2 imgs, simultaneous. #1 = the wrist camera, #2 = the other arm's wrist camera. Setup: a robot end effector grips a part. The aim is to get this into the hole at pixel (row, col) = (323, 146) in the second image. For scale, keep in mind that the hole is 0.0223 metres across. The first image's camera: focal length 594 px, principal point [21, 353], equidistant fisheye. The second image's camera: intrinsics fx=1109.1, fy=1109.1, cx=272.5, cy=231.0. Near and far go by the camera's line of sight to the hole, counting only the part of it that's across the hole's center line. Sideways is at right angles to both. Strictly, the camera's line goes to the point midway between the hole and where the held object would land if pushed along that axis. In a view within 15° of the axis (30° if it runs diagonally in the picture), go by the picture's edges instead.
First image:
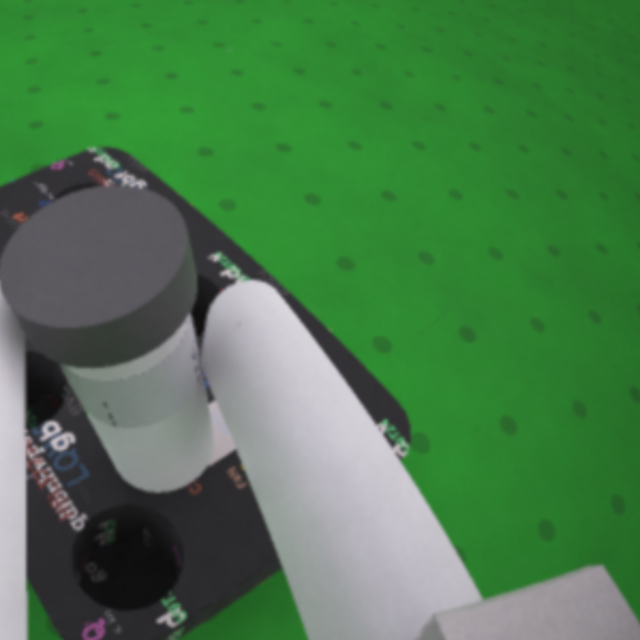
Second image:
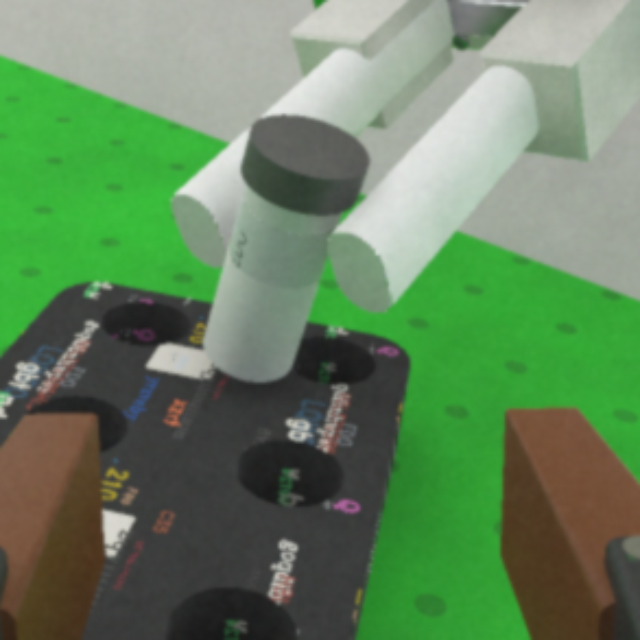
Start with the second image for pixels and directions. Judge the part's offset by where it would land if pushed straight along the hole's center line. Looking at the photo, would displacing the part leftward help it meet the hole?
Yes

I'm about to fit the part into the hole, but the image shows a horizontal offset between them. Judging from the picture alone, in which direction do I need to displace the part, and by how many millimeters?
Left, 24.8 mm.

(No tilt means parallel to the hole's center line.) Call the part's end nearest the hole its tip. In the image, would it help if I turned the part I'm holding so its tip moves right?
Yes

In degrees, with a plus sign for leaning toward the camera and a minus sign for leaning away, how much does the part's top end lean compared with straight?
+9°

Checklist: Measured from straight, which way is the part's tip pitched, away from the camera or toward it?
The tip is pitched 9° away from the camera.

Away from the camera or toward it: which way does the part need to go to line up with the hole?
away

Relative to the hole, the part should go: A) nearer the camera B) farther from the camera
B

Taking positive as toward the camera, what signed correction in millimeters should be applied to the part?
-21.2 mm
